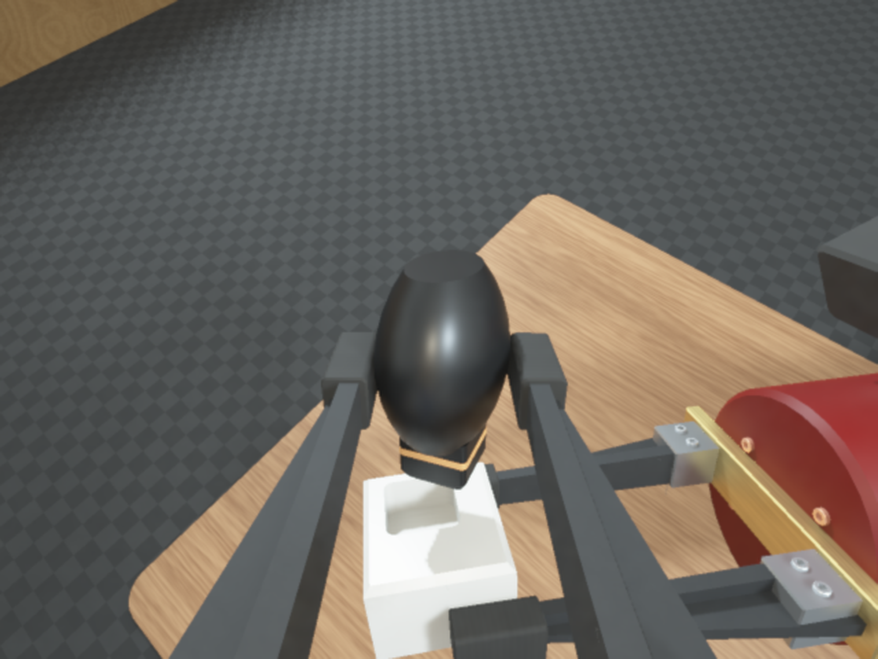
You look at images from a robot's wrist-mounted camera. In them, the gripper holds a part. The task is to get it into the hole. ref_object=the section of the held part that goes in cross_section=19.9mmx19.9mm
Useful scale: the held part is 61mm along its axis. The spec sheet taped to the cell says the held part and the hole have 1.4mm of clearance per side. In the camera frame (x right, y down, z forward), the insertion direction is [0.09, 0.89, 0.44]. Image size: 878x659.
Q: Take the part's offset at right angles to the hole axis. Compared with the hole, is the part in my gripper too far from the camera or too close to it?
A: It's too close to the camera.
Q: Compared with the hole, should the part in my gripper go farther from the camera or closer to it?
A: It should go farther from the camera.
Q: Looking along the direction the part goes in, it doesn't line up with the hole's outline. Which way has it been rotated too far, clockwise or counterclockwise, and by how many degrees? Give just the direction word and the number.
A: clockwise 29
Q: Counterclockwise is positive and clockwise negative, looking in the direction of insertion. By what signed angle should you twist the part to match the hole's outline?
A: +29°
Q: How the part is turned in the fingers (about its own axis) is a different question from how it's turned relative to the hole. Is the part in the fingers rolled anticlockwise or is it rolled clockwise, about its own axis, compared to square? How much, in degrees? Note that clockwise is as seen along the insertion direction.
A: 21 degrees clockwise
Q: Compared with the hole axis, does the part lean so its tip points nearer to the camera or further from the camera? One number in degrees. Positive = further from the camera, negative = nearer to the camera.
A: -1
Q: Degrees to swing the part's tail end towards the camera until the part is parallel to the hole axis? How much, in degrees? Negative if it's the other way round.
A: +1
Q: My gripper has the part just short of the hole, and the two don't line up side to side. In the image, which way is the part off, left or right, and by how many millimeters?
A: Right, 8 mm
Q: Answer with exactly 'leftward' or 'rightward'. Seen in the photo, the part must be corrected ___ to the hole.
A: leftward
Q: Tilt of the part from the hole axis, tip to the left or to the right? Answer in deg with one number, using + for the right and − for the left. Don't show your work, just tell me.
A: -5
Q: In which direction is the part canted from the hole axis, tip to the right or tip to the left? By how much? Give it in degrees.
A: 5 degrees left
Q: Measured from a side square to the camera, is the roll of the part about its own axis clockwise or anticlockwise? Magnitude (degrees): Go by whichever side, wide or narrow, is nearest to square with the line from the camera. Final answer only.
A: 21 degrees clockwise
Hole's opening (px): [420, 503]
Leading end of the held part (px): [444, 464]
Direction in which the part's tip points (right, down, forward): [0.00, 0.91, 0.42]
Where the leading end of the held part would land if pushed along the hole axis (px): [448, 507]
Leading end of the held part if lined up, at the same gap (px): [414, 460]
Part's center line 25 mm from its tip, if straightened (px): [436, 393]
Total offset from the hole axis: 9 mm
